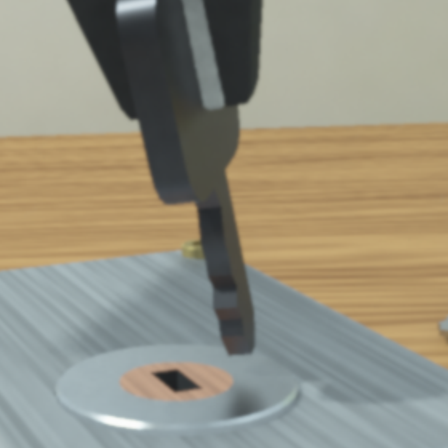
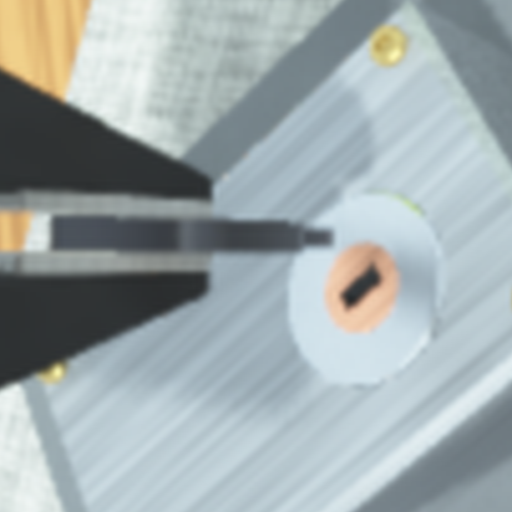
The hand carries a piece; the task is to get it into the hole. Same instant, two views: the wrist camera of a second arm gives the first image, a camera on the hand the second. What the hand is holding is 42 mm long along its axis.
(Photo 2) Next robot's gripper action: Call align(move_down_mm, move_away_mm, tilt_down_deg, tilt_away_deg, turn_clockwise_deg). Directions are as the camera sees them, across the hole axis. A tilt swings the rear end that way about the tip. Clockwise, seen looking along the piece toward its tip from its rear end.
align(5.3, -5.7, -7, 12, -39)
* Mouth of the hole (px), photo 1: (176, 380)
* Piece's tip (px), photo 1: (241, 350)
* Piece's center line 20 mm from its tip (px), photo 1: (206, 181)
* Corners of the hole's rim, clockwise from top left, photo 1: (149, 373), (177, 369), (203, 389), (174, 393)
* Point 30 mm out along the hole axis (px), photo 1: (173, 102)
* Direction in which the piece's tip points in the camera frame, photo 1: [0.24, 0.88, 0.42]
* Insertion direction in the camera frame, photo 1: [0.03, 0.95, 0.32]
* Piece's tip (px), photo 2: (327, 238)
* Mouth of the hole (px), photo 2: (361, 287)
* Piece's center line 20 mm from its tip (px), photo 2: (241, 236)
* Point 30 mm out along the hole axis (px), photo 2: (193, 252)
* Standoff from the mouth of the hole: 2 mm
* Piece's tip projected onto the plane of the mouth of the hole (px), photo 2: (339, 241)
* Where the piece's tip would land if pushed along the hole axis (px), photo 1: (241, 371)
